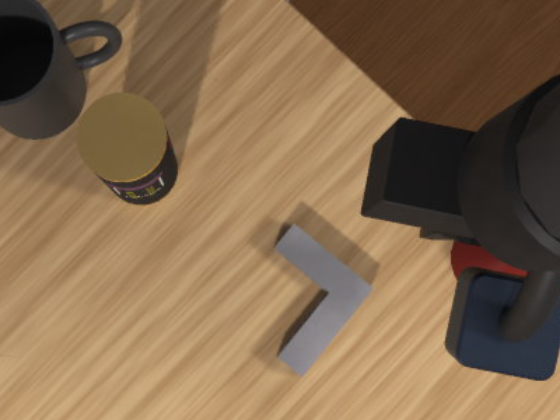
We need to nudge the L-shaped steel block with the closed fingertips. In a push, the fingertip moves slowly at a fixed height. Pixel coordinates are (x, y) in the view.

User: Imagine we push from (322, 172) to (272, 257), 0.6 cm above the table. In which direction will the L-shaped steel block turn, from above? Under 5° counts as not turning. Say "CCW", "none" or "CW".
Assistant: CCW
